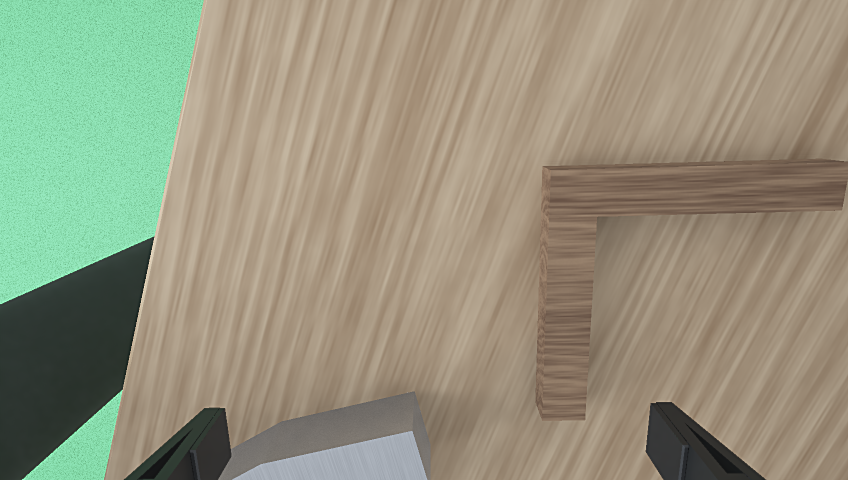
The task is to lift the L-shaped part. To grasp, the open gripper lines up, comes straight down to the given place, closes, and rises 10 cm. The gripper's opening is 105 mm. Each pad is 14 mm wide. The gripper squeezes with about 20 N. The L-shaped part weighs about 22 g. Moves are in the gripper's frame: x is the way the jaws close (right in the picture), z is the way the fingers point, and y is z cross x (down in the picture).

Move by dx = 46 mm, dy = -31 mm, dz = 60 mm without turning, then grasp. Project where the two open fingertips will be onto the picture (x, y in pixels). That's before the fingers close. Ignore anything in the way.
(414, 247) and (715, 242)

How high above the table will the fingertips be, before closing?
8 mm

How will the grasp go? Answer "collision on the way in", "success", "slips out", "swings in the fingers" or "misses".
success

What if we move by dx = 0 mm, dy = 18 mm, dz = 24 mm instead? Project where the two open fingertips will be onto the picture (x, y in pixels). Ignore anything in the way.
(266, 436) and (609, 432)

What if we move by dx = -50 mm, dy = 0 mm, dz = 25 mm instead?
(99, 382) and (445, 377)

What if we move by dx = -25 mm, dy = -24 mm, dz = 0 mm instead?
(113, 347) and (549, 341)
